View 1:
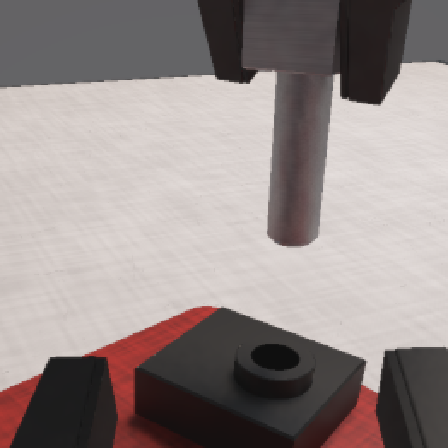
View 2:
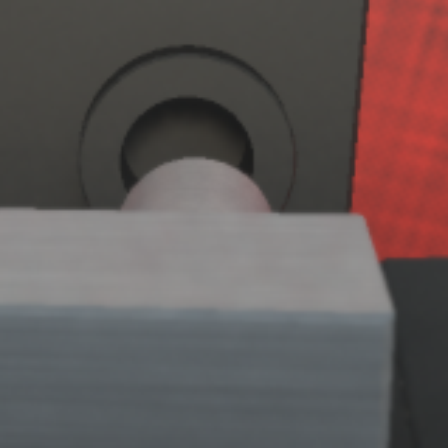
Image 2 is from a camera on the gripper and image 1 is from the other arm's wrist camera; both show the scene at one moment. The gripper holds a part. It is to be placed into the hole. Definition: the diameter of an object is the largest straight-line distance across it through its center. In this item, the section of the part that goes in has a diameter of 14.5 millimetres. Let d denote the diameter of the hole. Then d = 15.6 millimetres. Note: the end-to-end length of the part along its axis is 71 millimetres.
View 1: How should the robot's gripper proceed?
Tilt the part's back end 3° to the right and 2° nearer to the camera, pivoting on its leading end. Move the part 1 mm nearer to the camera. Then slide it straight in.
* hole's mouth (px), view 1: [275, 356]
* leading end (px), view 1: [292, 240]
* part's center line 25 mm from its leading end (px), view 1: [299, 151]
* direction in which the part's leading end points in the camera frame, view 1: [0.00, 0.85, 0.52]
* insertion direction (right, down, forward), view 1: [-0.04, 0.83, 0.56]
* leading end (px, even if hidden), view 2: [195, 230]
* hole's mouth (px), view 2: [186, 162]
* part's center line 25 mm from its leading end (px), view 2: [186, 299]
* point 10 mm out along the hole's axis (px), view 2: [188, 180]
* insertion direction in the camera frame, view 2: [0.07, -0.26, 0.96]
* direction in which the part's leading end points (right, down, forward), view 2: [0.13, -0.25, 0.96]
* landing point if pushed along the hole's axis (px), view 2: [186, 150]
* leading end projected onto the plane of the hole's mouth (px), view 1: [277, 354]
